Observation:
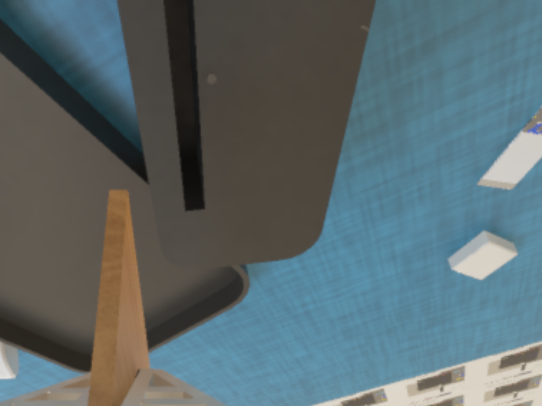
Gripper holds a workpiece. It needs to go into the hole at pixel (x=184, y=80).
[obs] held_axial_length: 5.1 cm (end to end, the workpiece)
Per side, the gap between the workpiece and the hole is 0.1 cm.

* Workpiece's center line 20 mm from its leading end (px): [132, 374]
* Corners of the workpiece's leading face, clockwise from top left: [109, 189], [127, 189], [152, 384], [140, 384]
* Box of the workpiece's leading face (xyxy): [109, 189, 152, 384]
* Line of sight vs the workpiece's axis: 47°
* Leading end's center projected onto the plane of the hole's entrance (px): [130, 224]
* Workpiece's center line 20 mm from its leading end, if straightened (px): [140, 379]

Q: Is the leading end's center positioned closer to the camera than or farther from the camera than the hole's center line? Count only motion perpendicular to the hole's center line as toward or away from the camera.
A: Farther

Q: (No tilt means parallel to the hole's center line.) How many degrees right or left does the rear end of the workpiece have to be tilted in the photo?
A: 4° right.

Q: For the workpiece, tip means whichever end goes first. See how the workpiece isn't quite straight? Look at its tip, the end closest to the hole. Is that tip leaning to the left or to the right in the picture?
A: Right

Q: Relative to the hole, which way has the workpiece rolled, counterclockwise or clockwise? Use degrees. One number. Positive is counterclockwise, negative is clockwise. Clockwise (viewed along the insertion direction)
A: -4

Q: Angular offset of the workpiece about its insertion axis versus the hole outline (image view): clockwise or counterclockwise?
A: clockwise

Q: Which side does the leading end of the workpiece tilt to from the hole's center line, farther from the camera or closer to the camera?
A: Farther

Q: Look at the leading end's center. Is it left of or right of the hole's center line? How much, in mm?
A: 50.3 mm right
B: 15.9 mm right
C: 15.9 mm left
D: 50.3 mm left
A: C

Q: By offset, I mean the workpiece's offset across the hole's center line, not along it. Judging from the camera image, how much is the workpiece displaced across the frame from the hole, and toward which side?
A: 15.9 mm toward the left
